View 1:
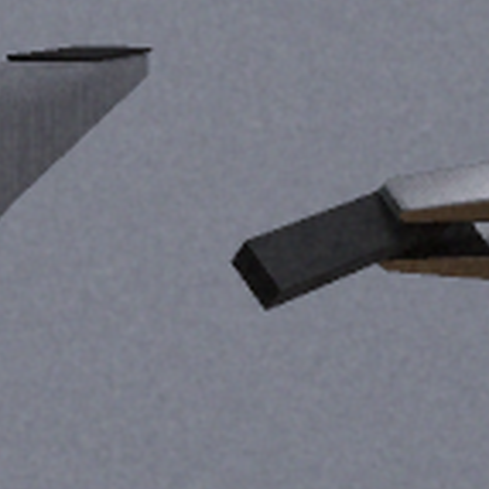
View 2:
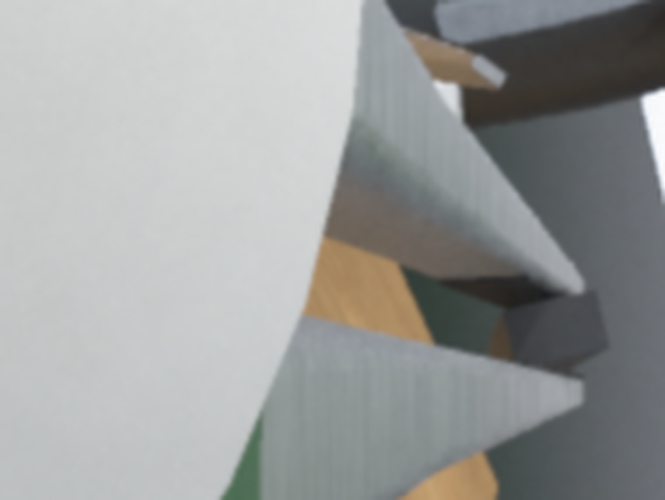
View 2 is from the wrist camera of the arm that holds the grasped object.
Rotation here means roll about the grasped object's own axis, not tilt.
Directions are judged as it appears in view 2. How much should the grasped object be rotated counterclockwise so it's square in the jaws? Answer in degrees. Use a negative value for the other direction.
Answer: -13
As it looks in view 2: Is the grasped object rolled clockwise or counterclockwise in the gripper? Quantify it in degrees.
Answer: Counterclockwise, 13 degrees
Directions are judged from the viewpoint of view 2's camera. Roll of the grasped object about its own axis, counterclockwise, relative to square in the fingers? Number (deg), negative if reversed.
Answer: 13
